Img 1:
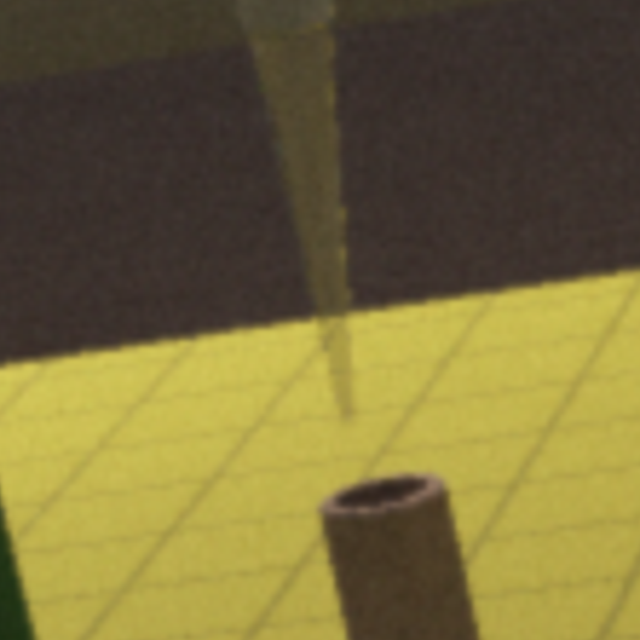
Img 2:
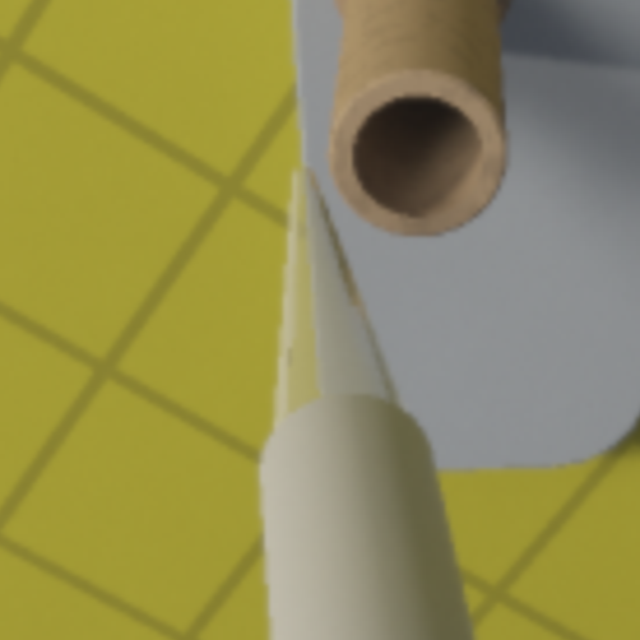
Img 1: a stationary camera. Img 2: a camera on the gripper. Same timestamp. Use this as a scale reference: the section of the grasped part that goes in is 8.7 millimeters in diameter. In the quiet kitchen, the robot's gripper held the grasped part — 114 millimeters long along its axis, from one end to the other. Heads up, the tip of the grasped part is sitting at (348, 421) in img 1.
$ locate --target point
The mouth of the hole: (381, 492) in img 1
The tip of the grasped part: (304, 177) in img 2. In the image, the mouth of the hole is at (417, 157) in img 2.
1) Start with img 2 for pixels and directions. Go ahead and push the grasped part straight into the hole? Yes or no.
No. Swing the grasped part's rear end 6.3° to the left and 2.5° away from the viewer, pivoting on its tip. Shift the grasped part 8.9 mm to the right. Then slide it straight in.
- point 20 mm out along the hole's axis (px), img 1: (343, 321)
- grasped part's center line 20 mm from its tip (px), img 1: (323, 253)
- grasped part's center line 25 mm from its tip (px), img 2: (323, 311)
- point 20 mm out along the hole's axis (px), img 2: (414, 262)
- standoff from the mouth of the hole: 6.6 mm
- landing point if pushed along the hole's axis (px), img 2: (308, 145)
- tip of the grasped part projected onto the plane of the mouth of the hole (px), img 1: (360, 476)
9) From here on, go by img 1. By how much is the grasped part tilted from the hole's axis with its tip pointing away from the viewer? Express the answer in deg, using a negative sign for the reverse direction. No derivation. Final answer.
5.6
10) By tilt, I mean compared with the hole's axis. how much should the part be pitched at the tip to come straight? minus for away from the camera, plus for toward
+5.6°
